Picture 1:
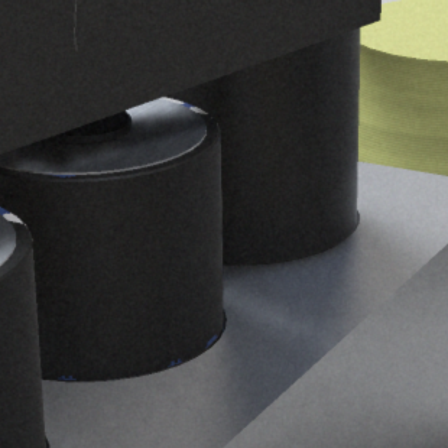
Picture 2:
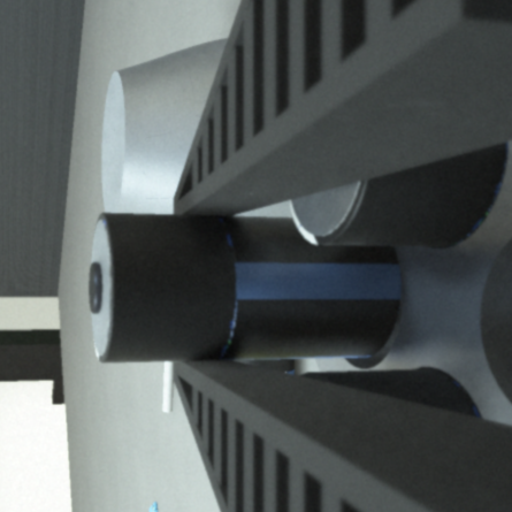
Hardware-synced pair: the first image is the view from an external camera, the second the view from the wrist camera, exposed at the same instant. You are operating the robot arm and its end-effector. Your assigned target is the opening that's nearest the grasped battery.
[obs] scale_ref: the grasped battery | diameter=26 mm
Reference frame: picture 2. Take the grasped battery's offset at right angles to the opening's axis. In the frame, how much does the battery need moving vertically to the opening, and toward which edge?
2.0 mm, toward the bottom edge
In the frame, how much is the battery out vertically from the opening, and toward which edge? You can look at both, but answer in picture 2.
2.0 mm, toward the top edge
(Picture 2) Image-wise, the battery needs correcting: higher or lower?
Lower
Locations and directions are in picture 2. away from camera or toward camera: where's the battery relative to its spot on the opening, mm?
toward camera, 0.9 mm
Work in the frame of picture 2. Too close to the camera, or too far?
Too close.
